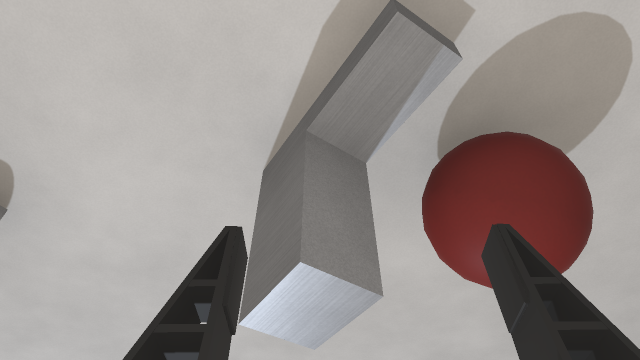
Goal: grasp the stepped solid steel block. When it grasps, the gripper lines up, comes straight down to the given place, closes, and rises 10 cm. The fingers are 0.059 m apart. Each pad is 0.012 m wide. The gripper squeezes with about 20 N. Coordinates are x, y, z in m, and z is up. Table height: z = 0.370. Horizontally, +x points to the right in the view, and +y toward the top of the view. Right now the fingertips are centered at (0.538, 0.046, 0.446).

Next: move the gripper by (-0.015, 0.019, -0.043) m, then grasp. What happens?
The fingers miss it, and close on air.

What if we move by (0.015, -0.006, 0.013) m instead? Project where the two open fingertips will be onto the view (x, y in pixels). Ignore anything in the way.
(306, 302) and (563, 300)

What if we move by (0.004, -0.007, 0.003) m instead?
(260, 268) and (497, 266)
